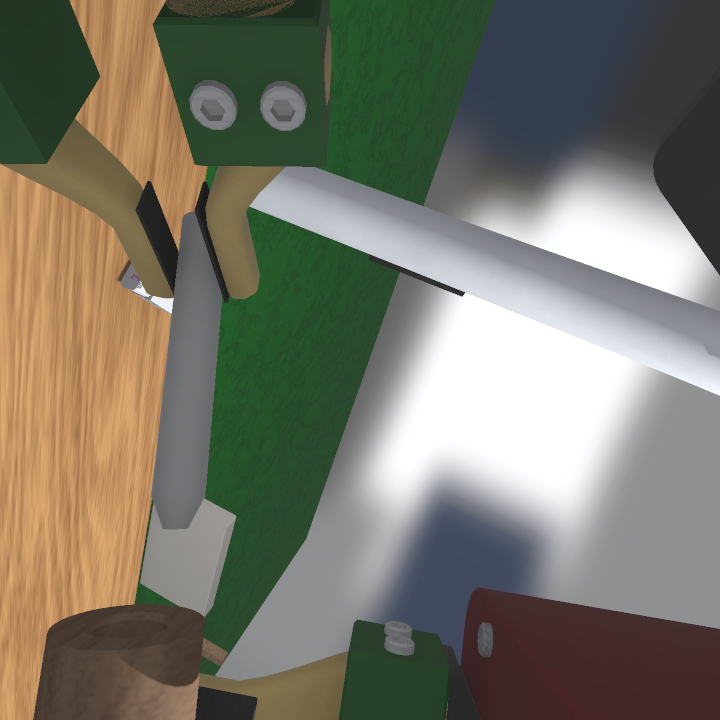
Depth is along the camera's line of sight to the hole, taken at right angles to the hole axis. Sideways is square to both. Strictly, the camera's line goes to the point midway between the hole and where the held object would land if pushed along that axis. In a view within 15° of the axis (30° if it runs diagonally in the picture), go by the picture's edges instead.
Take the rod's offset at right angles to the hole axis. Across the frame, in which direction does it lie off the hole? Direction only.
right
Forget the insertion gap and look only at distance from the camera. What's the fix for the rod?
Move it toward the camera.
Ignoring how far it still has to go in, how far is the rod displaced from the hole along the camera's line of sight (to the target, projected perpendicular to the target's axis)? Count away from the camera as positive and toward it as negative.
+11.1 mm
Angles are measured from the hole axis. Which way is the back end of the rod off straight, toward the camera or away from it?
Away from the camera, by 3°.
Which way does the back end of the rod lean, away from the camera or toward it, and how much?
Away from the camera, 3 degrees.
